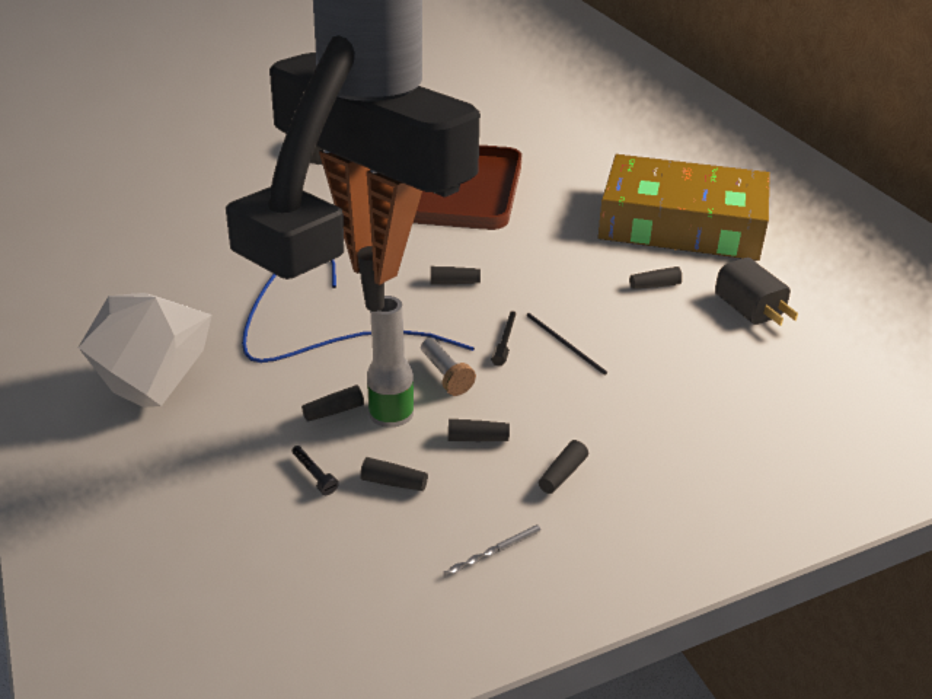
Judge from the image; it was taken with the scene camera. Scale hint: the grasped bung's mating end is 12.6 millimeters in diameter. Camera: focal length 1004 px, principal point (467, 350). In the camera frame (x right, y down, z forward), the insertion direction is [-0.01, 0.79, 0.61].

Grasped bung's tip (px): (375, 305)
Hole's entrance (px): (386, 304)
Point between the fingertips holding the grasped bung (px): (375, 273)
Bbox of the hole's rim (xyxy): [374, 298, 397, 311]
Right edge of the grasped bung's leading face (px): (384, 304)
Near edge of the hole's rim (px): (386, 311)
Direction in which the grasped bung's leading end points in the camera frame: [0.01, 0.74, 0.67]
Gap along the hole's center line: 4 mm
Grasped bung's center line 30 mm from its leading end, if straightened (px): (372, 259)
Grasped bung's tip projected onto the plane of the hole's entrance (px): (375, 310)

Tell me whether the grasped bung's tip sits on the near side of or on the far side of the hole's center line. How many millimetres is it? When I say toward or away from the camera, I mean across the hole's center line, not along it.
Near side, 5 mm

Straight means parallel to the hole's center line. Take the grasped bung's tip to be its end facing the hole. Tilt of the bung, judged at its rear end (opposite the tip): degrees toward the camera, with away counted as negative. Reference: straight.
4°
